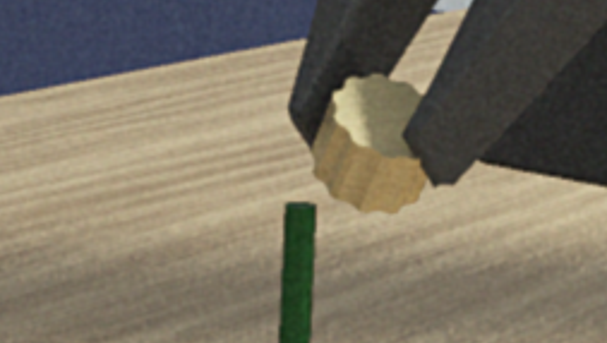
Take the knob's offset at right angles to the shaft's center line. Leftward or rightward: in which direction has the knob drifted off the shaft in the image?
Rightward

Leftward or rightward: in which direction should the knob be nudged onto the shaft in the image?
Leftward

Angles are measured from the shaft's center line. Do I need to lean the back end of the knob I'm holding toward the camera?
No.

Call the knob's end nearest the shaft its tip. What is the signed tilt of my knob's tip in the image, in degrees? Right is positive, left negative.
-15°

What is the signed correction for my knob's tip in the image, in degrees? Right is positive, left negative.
15°

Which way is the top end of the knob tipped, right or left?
It's tipped right.
